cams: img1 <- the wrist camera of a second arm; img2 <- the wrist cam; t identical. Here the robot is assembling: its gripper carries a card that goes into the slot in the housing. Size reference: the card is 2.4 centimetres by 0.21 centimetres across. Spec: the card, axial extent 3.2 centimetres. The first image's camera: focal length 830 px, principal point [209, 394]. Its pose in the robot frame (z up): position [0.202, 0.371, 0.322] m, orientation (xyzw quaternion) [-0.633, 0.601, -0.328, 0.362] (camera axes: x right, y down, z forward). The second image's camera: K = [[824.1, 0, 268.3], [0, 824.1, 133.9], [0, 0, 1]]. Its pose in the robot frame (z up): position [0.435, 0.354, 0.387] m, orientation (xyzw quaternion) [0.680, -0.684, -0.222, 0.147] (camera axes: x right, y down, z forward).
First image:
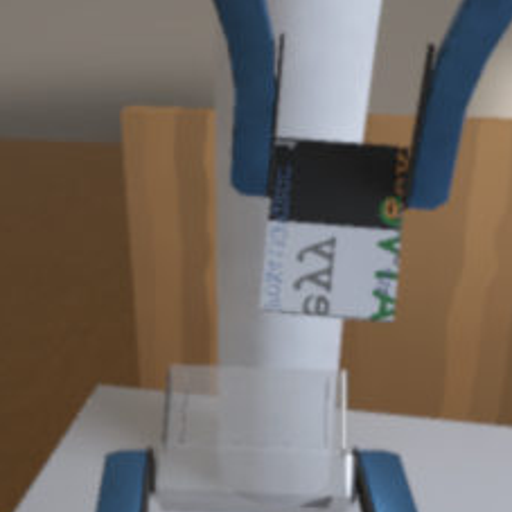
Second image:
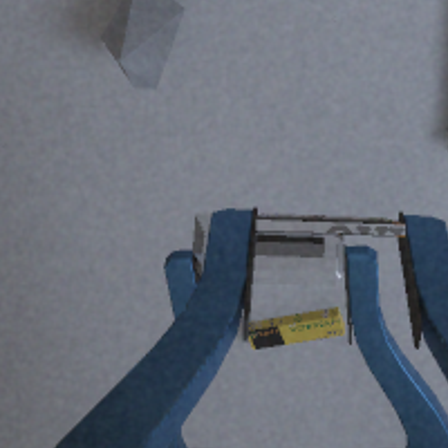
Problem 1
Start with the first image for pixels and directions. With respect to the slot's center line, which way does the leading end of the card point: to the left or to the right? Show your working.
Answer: Leading end at [325, 316]
30 mm back along its center line: [340, 153]
If it were straight, that would be at [327, 176]
The difference has a component of 11.1 px to the right
At about 5.36 px/mm, that's 11.1 / 5.36 = 2.1 mm
Its back end leans asin(2.1 / 30) = 4° that way, so its leading end points to the left
=> Left
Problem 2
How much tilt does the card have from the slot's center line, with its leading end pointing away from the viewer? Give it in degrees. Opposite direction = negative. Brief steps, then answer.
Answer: Leading end at [325, 316]
30 mm back along its center line: [340, 153]
If it were straight, that would be at [327, 176]
The difference has a component of 28.8 px toward the viewer
At about 3.23 px/mm, that's 28.8 / 3.23 = 8.9 mm
Its back end leans asin(8.9 / 30) = 17° that way, so its leading end points away from the viewer
=> 17
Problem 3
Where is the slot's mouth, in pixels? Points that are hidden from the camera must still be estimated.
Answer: [256, 376]
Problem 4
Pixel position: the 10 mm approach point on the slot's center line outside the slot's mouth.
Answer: [258, 325]
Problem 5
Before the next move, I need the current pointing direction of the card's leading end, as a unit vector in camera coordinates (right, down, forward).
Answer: [-0.10, 0.99, -0.04]
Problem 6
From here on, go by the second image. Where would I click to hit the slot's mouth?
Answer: [265, 235]
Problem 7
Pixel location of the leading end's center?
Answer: [321, 220]
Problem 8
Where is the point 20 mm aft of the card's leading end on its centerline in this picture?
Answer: [326, 224]
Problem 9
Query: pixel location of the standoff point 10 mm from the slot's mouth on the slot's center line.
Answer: [262, 222]
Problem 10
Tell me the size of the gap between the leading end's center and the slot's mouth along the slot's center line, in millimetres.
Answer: 12.4 mm
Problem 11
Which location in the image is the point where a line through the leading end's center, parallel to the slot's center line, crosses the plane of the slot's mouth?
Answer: [322, 236]
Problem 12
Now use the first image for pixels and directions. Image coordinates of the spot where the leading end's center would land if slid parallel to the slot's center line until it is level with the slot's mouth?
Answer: [324, 379]
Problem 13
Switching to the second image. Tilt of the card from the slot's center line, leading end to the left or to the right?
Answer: Left
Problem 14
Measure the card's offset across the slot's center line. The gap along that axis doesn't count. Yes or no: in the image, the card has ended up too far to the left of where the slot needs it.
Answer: No
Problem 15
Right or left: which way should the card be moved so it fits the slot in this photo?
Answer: left
